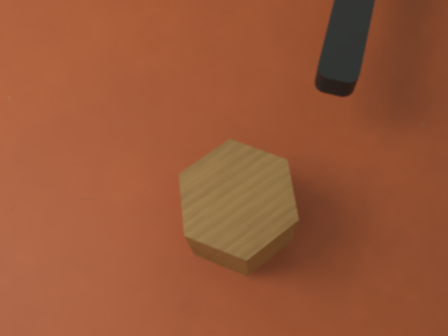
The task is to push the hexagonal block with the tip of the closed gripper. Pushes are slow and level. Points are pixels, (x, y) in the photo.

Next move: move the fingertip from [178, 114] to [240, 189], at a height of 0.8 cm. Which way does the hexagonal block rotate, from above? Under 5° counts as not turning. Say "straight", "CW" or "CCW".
CW
